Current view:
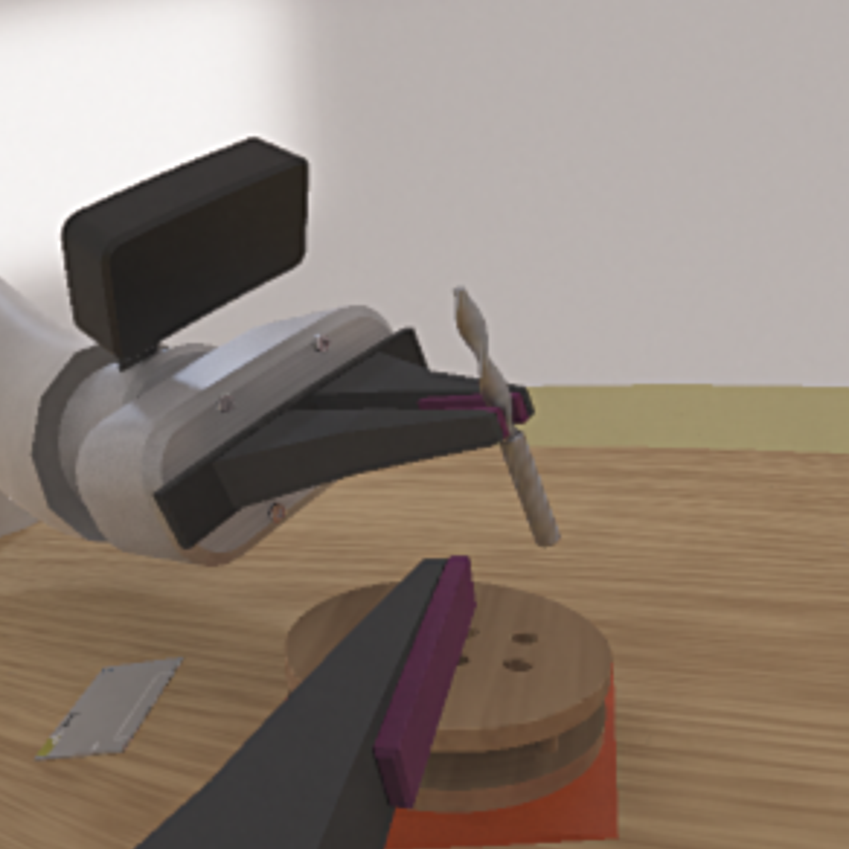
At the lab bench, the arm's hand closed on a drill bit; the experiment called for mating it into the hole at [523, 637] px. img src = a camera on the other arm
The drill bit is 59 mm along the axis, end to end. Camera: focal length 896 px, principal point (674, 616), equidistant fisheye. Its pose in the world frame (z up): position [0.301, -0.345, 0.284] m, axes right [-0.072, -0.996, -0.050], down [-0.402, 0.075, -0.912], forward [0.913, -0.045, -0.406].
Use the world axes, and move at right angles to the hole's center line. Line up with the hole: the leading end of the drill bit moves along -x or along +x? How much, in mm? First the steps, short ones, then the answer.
Move right ≈ -3.9 mm, along [0.04, -0.98, -0.19]
Move to the far side ≈ 5.3 mm, along [1.00, 0.04, 0.01]
x: -3.9 × 0.04 + 5.3 × 1.0 = 5.1 mm
Answer: +x, 5.1 mm

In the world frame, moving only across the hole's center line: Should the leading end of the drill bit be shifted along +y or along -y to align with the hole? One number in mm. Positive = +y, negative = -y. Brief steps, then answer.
Move right ≈ -3.9 mm, along [0.04, -0.98, -0.19]
Move to the far side ≈ 5.3 mm, along [1.00, 0.04, 0.01]
y: -3.9 × -0.98 + 5.3 × 0.04 = 4.0 mm
Answer: 4.0

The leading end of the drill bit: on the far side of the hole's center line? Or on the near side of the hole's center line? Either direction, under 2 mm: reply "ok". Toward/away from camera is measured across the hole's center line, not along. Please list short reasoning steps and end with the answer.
Leading end at (549, 541), hole at (523, 637)
Gap along the axis ≈ 26.3 mm
Pushed straight in, it lands at (539, 648)
Its miss has a component of 9.9 px to the near side
Scale that way ≈ 1.85 px/mm
Offset = 9.9 / 1.85 = 5.4 mm
Answer: Near side

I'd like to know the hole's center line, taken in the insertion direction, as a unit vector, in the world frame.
[0.00, 0.19, -0.98]

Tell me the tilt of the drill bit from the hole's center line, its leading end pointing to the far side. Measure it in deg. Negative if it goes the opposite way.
10

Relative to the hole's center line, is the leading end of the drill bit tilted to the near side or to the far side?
Far side

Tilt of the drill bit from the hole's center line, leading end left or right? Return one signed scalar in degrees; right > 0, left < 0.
23

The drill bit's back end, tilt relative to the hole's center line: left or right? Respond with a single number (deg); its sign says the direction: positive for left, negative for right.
23

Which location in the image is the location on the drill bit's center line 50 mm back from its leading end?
(473, 332)

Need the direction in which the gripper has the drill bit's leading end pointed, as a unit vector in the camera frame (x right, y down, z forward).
[0.24, 0.79, 0.57]

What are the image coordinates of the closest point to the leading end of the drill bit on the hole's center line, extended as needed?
(532, 532)

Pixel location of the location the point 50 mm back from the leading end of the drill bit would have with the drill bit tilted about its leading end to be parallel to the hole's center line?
(574, 314)
